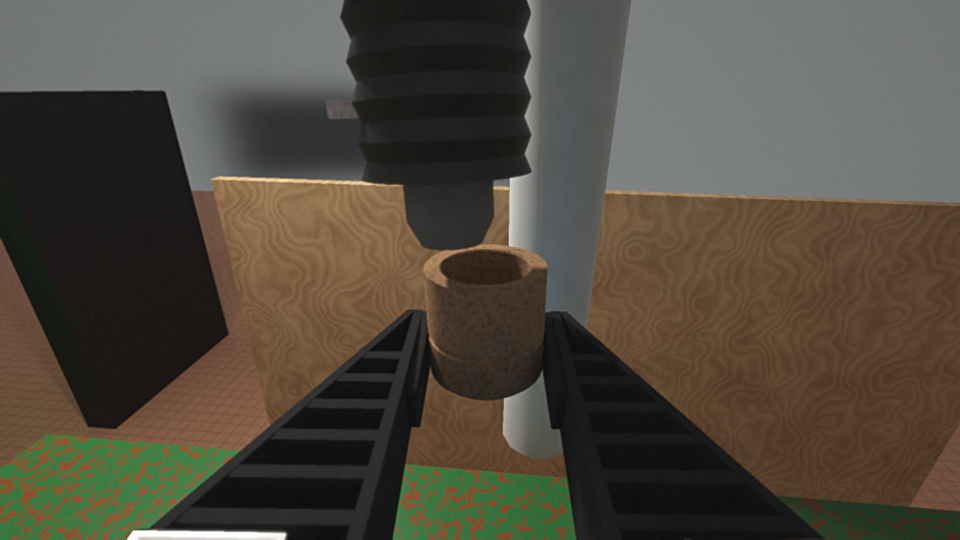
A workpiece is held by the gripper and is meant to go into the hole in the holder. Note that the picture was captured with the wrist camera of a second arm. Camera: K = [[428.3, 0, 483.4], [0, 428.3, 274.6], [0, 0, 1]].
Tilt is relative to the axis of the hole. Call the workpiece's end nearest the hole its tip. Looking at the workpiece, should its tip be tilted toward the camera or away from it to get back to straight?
away

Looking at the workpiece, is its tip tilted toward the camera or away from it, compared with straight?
toward

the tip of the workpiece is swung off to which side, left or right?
right

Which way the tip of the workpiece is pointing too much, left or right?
It points too much to the right.

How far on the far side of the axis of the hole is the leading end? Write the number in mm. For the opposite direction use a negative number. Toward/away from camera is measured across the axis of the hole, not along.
-2.3

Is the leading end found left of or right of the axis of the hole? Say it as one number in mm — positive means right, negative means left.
-6.1

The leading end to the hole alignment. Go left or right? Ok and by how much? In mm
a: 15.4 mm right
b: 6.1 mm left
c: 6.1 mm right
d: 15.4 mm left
c

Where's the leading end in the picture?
(452, 242)

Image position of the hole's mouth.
(485, 265)

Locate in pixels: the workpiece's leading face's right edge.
(482, 240)

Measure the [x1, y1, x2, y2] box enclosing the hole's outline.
[441, 249, 530, 284]

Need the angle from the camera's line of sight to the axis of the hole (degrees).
67.4°

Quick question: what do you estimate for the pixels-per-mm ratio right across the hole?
5.2

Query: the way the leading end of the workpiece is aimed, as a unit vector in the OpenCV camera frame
[0.04, 0.94, 0.33]

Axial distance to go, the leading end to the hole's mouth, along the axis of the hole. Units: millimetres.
5.7 mm

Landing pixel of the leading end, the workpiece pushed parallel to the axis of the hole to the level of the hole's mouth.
(453, 270)

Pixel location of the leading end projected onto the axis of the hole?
(485, 237)
